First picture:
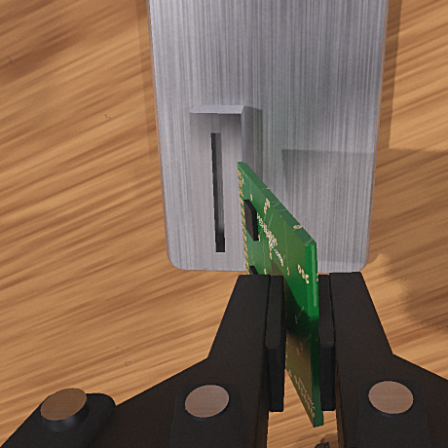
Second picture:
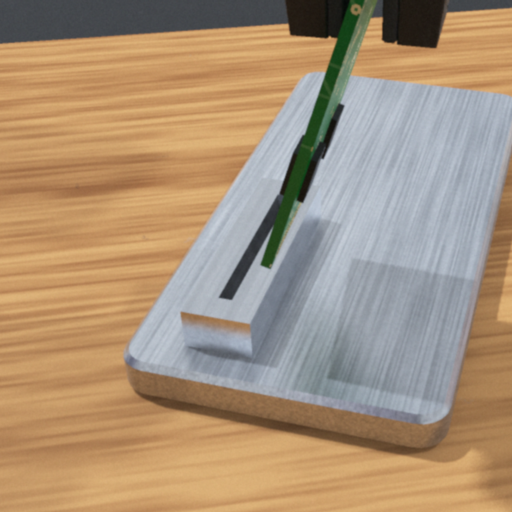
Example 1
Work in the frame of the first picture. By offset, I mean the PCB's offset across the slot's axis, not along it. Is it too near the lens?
No

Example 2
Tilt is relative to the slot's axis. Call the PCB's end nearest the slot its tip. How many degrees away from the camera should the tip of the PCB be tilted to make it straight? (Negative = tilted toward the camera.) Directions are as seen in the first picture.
-11°

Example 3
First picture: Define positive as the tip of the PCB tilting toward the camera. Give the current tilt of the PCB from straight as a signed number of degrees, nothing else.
-11

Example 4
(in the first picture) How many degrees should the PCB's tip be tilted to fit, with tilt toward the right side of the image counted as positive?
15°

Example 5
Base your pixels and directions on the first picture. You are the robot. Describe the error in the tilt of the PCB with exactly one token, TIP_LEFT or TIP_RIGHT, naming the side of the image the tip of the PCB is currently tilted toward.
TIP_LEFT

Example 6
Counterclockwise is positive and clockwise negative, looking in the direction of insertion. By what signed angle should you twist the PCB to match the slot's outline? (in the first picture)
-3°

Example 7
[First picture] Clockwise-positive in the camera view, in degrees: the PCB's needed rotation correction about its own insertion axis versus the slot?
3°

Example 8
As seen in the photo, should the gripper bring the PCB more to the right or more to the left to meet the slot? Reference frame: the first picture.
It should bring it more to the left.
